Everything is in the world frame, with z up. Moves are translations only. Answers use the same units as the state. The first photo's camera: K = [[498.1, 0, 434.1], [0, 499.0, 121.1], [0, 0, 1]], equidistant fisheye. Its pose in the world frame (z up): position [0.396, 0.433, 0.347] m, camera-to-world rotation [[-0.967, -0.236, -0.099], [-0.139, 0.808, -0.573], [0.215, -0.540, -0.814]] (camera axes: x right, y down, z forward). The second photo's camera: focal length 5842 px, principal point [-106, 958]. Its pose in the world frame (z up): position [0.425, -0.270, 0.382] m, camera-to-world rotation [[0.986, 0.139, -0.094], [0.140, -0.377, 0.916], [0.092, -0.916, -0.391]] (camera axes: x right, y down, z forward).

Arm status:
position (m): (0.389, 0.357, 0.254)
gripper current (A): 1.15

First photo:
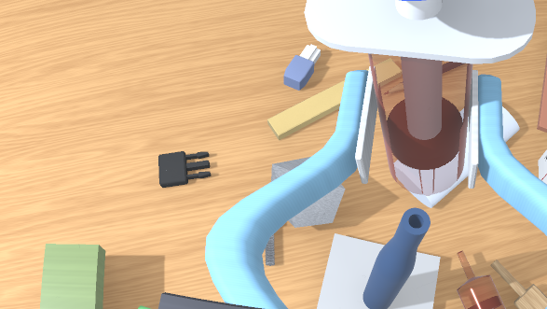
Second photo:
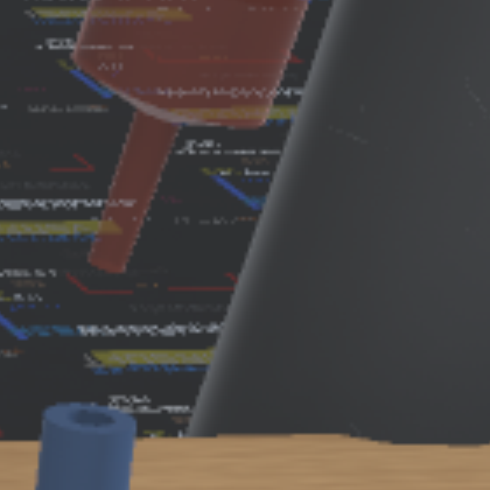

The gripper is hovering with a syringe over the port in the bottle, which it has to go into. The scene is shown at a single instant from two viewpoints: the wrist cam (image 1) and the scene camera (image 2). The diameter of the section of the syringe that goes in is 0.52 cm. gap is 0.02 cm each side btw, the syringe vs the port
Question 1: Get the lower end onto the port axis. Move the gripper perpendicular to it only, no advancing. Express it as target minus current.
(0.000, 0.004, 0.000)
